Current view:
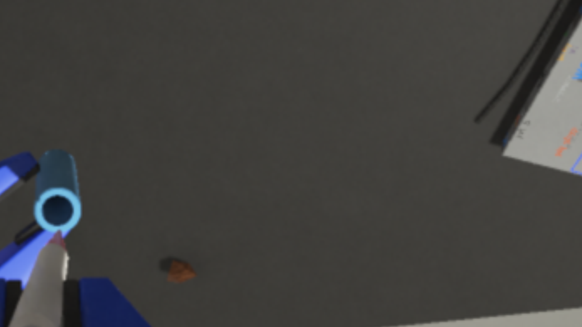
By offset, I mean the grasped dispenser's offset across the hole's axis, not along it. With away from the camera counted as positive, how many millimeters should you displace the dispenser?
-2.1 mm
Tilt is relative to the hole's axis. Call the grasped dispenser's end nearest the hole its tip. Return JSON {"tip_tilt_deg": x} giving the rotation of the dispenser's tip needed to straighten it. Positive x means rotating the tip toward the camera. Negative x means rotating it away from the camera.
{"tip_tilt_deg": 11.0}
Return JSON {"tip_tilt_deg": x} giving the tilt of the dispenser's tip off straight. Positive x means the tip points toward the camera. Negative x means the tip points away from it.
{"tip_tilt_deg": -11.0}
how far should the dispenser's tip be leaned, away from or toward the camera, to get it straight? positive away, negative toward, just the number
-11.0°
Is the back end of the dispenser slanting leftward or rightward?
It slants leftward.
